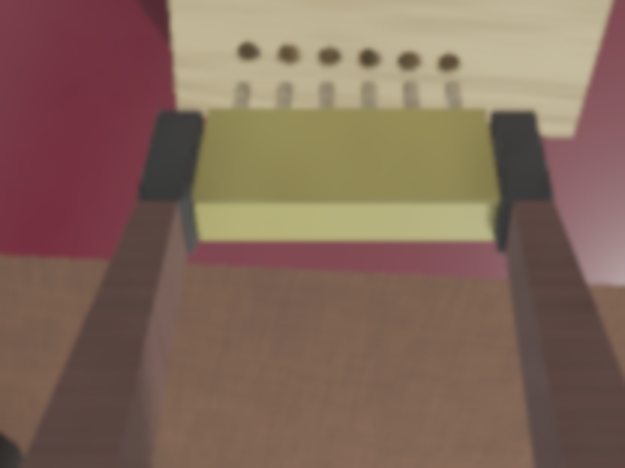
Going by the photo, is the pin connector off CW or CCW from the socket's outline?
It's off 4° CCW.
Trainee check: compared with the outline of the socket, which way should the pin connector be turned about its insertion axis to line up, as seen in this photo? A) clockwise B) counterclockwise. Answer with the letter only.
A
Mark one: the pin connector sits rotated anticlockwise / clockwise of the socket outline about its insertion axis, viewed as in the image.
anticlockwise
